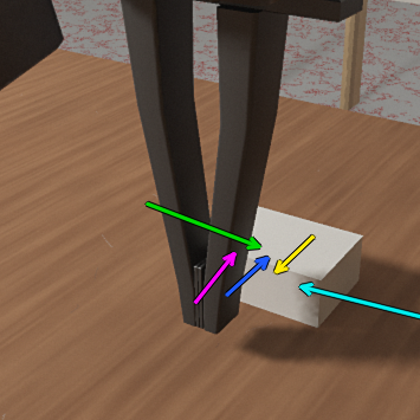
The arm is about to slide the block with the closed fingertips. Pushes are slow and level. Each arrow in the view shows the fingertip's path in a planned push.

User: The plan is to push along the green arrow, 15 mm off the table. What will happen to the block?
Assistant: It slides along with almost no turn.

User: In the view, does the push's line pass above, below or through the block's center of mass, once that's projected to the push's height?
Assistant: Through it

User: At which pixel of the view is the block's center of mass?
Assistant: (275, 260)

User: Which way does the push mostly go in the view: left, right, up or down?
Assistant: right
